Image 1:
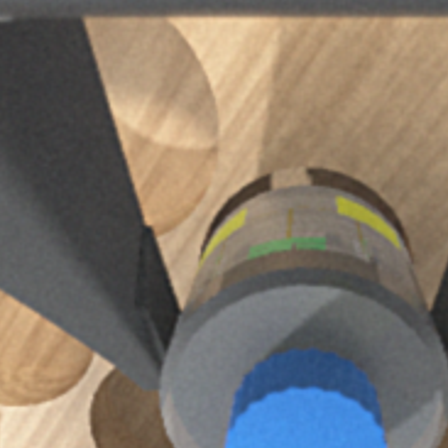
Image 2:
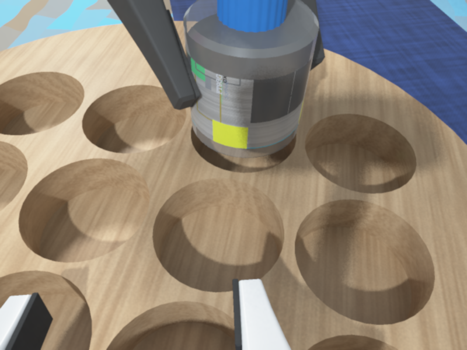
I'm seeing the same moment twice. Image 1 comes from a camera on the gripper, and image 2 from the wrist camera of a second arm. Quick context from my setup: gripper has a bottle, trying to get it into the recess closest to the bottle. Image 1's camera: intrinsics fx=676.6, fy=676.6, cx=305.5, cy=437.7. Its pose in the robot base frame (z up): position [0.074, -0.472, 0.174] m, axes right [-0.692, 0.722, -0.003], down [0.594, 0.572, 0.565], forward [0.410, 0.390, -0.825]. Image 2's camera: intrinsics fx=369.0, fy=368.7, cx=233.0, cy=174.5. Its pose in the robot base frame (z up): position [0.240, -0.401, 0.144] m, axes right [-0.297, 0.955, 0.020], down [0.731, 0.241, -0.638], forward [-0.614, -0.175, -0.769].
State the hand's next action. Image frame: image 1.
It's lined up and straight, so guide it straight in.

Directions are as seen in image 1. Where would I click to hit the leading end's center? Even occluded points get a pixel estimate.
(305, 293)

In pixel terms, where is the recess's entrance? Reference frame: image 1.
(306, 279)

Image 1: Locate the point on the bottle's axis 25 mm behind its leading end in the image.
(305, 343)

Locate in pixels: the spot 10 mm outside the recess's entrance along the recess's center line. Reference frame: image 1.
(306, 296)

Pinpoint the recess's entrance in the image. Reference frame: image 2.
(243, 132)

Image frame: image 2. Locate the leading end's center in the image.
(244, 122)

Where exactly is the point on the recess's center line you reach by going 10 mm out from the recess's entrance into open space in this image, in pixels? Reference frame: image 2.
(244, 116)

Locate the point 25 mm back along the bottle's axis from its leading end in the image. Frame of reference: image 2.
(247, 76)

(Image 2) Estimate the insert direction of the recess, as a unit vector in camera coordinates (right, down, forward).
[-0.02, 0.64, 0.77]

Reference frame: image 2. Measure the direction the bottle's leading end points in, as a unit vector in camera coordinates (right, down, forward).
[-0.02, 0.64, 0.77]

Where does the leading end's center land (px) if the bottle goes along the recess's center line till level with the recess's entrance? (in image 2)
(244, 133)

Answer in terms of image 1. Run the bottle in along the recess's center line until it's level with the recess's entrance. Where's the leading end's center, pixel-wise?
(306, 281)
